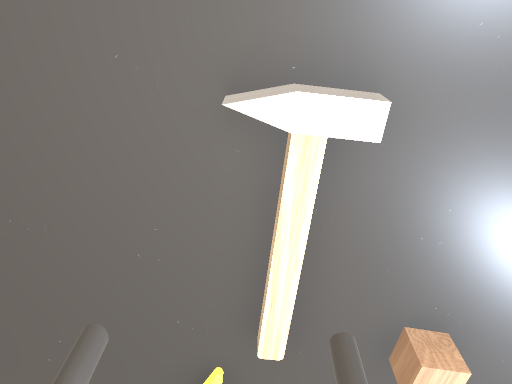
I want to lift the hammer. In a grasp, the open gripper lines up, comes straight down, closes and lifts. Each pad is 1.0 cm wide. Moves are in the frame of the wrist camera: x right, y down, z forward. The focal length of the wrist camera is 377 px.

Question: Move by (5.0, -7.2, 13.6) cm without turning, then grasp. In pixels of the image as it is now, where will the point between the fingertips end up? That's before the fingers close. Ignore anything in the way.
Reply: (307, 162)

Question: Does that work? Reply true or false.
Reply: true
